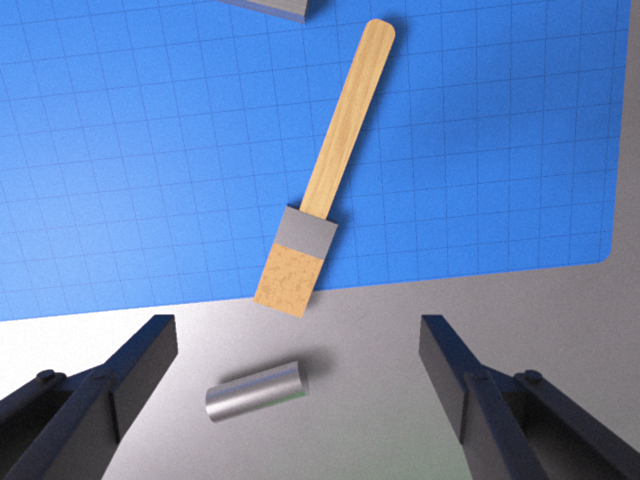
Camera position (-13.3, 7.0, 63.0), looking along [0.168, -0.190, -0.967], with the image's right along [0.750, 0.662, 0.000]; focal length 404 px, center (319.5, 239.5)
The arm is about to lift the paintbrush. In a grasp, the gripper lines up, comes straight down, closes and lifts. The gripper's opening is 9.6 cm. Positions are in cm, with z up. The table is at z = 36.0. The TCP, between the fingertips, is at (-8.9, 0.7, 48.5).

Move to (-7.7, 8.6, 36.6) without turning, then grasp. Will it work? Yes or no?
No

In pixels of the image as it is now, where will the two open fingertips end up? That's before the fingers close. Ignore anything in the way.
(326, 175) and (475, 175)

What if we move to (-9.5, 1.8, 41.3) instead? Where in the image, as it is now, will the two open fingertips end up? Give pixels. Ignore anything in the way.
(223, 252) and (394, 252)

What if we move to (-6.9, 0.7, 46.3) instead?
(227, 336) and (438, 337)

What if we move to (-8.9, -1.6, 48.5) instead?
(143, 373) and (379, 373)

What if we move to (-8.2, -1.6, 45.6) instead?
(178, 347) and (379, 347)
